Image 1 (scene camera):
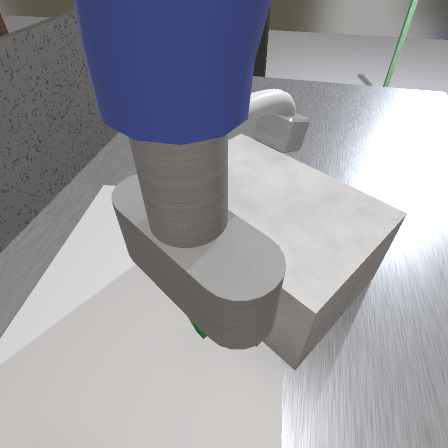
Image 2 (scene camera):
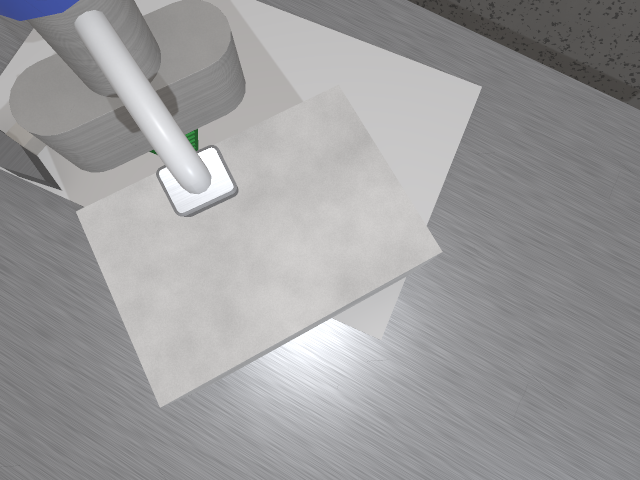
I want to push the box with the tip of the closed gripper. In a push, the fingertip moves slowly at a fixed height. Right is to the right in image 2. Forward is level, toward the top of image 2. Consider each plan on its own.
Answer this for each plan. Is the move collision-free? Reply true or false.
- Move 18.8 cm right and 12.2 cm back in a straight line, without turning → false
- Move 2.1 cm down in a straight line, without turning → false
